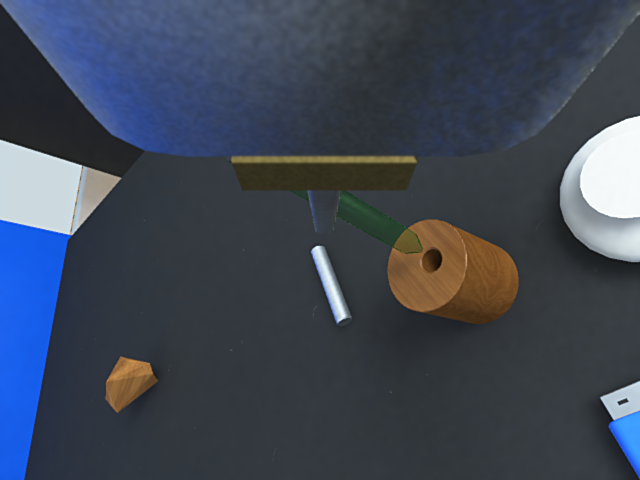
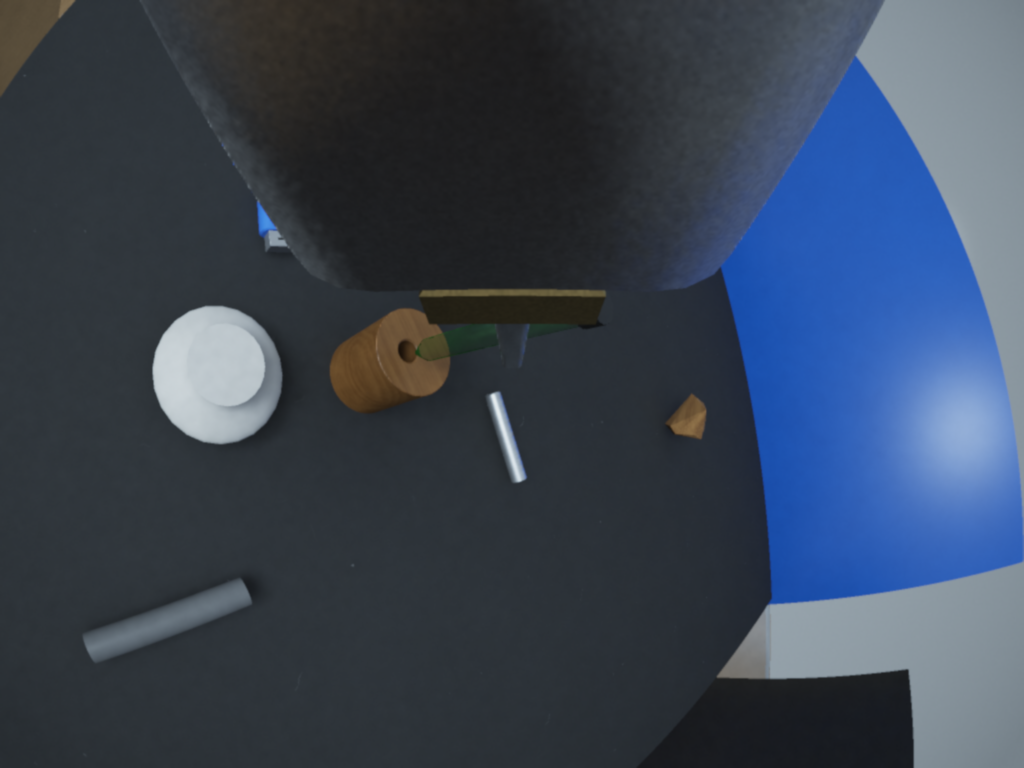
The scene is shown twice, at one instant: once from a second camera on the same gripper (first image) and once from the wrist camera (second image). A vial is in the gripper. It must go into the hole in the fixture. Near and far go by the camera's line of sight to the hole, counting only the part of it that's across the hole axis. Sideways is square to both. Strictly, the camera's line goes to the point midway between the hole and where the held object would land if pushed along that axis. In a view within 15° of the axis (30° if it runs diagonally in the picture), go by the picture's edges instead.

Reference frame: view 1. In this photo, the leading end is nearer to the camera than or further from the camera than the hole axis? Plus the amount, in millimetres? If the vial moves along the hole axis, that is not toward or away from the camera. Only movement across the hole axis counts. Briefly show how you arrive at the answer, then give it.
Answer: View 1: leading end at (420, 249), hole at (430, 260)
View 2: leading end at (417, 352), hole at (408, 351)
Let g be the gap along the axis, d the offset away from view 1's camera, and s the offset downward in view 1
s ≈ -2.4 mm
In view 1 it looks 4.8 mm out along the axis: 0.59 g + 0.81 d + 0.01 s = 4.8
In view 2 it looks 2.0 mm across the axis (down is positive): 0.92 d - 0.4 s = 2.0
Solving: g = 6.6 mm, d = 1.1 mm
=> Further, 1.1 mm
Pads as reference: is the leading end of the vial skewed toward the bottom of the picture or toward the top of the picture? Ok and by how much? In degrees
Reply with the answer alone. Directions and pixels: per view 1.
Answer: Down, 7 degrees
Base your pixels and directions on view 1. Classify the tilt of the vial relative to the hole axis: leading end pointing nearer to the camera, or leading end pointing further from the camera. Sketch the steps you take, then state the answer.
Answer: If it were straight, the vial would be seen about 38° from end-on
It's seen about 41° from end-on
Its tail end leans 41 - 38 = 3° further from the camera, so its leading end points nearer to the camera
=> Nearer
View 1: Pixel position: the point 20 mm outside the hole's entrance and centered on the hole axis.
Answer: (398, 248)
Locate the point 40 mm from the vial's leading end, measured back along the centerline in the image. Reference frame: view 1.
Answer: (349, 208)
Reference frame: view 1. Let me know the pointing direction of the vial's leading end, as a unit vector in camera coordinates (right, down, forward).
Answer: [0.71, 0.36, 0.60]
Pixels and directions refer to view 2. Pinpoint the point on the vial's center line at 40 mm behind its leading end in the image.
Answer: (486, 334)
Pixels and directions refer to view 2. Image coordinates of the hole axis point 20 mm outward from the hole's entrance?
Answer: (439, 336)
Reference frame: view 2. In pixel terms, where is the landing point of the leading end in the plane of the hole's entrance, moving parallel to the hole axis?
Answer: (407, 357)
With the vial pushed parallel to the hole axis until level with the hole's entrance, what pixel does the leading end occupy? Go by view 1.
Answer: (430, 253)
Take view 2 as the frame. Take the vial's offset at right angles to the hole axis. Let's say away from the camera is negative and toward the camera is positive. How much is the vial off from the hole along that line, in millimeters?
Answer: +1.7 mm
